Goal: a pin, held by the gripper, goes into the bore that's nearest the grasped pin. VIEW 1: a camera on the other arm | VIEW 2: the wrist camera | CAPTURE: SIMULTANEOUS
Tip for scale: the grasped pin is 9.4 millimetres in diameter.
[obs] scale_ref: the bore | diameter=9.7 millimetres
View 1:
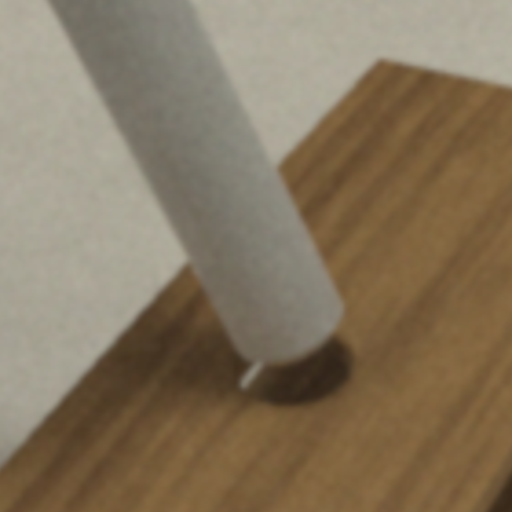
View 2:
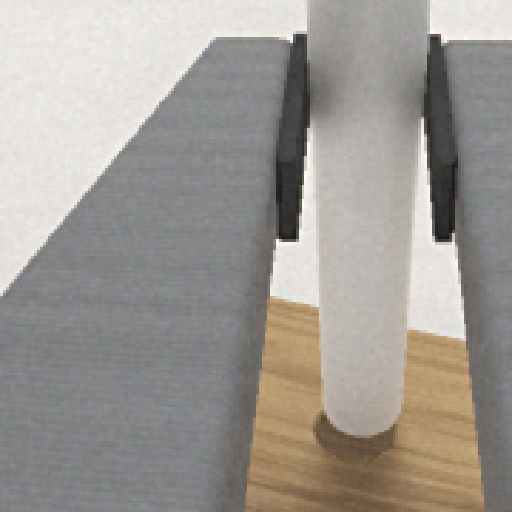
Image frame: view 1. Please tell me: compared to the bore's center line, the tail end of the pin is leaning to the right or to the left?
Left
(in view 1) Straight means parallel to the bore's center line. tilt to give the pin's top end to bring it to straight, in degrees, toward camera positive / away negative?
+9°
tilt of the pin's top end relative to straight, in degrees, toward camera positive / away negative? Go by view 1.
-9°
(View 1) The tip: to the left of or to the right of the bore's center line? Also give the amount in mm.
0.5 mm right
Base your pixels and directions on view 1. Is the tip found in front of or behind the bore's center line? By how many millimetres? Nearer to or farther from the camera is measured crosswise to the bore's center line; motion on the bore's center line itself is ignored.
0.9 mm in front
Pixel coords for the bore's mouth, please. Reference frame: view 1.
[293, 363]
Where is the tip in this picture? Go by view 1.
[296, 337]
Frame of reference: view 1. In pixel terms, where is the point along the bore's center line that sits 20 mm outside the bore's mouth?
[268, 167]
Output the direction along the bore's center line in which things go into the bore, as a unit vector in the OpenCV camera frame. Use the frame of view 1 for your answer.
[0.08, 0.69, 0.72]
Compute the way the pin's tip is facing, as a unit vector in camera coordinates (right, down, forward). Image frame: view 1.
[0.39, 0.72, 0.57]
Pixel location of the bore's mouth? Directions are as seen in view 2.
[354, 429]
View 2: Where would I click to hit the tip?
[362, 405]
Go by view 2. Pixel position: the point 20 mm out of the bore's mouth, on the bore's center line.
[364, 309]
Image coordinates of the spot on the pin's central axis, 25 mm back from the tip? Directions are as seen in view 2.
[363, 305]
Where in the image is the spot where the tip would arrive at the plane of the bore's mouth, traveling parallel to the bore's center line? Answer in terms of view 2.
[360, 425]
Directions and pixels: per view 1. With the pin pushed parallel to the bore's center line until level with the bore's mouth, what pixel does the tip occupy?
[300, 370]
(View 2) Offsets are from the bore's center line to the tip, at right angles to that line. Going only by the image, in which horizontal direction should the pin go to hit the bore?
Leftward
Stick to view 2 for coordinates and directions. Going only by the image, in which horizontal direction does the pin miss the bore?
Rightward
